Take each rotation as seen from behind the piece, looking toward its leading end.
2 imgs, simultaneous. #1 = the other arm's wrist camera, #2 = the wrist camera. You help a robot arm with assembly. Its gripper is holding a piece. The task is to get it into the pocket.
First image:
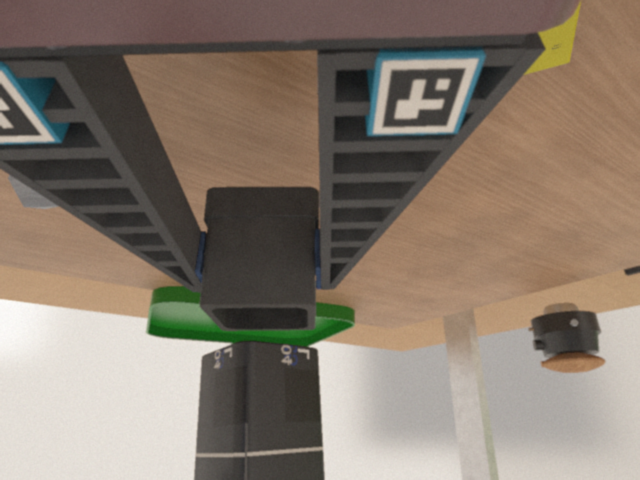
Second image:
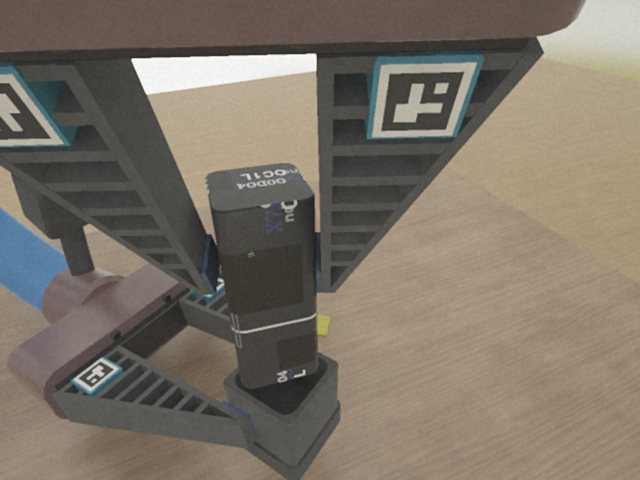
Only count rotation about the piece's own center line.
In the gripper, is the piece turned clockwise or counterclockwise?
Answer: counterclockwise

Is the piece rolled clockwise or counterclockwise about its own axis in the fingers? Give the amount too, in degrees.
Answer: 17° counterclockwise
